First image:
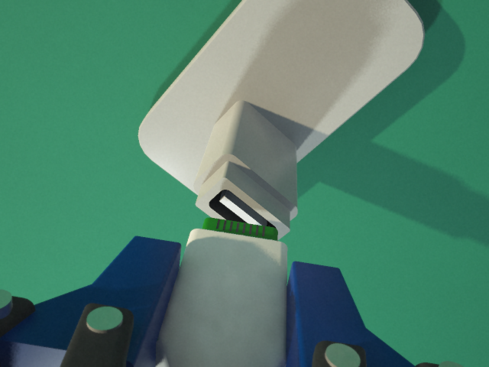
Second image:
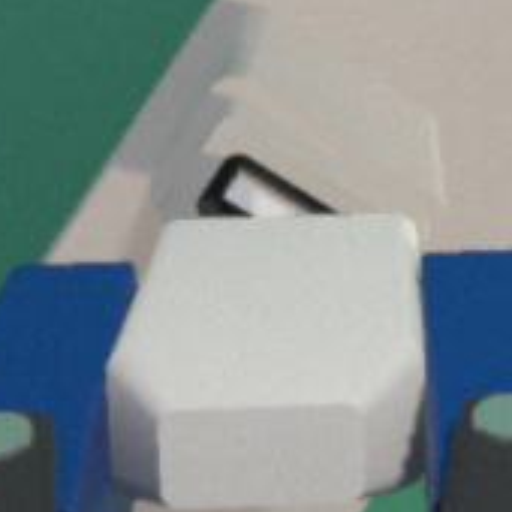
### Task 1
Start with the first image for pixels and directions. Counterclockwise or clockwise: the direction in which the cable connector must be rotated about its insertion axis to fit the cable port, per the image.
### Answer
clockwise
